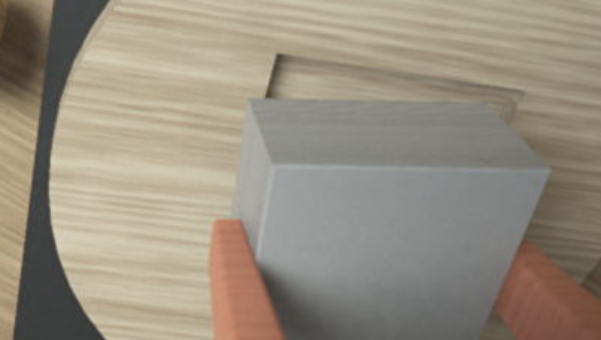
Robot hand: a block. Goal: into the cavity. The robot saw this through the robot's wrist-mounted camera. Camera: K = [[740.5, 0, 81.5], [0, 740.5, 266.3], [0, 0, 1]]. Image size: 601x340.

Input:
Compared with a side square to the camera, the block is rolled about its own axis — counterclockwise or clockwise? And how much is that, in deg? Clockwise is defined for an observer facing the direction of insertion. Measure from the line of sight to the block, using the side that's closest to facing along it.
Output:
Clockwise, 32 deg

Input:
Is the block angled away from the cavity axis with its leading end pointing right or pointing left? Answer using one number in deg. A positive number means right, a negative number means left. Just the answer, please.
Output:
1

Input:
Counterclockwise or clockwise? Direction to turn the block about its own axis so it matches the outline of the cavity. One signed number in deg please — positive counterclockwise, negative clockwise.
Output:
-8

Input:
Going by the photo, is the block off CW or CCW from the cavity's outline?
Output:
It's off 8° CCW.

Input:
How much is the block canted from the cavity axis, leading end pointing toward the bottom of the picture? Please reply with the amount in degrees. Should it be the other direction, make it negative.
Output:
-7

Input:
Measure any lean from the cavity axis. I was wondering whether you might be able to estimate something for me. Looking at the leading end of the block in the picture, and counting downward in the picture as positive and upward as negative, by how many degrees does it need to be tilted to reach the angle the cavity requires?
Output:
+7°
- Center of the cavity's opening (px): (359, 189)
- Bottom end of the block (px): (340, 200)
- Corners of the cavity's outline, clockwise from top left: (276, 53), (524, 90), (429, 303), (216, 275)
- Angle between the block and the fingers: 2 deg
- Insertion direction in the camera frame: [0.01, -0.49, 0.87]

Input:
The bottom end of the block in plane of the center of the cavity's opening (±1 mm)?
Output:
No
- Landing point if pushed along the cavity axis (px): (330, 186)
